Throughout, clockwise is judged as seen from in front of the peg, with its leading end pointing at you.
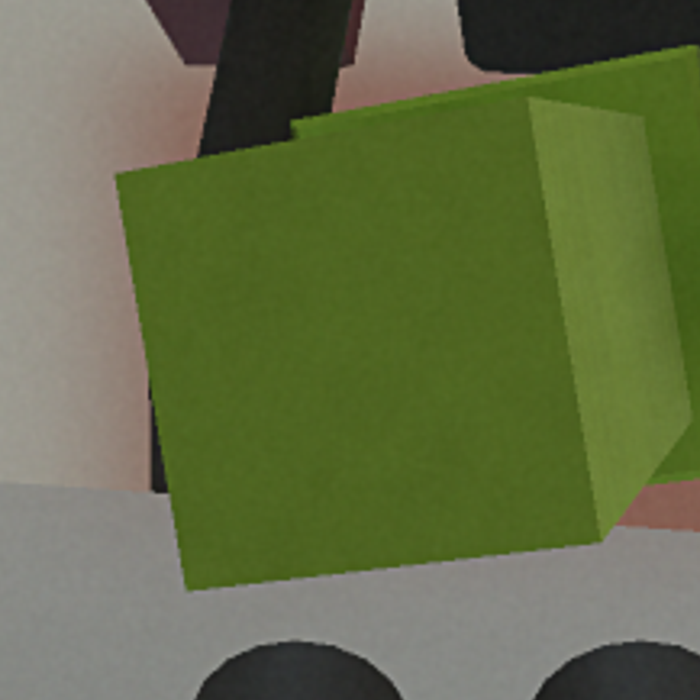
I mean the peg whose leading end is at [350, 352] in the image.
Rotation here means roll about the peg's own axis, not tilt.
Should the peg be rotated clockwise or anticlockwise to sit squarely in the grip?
clockwise
